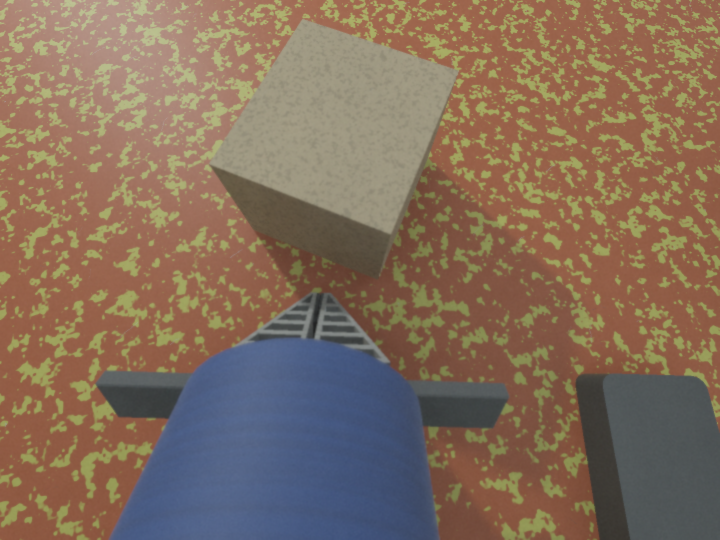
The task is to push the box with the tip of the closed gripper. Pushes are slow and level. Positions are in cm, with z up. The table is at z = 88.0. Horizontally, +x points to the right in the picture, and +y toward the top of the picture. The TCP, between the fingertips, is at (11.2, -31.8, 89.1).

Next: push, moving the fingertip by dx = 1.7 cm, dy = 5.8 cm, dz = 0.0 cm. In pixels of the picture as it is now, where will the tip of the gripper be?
(358, 195)

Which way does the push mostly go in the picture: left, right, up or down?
up

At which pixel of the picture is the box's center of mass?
(343, 160)

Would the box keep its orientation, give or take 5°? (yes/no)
no
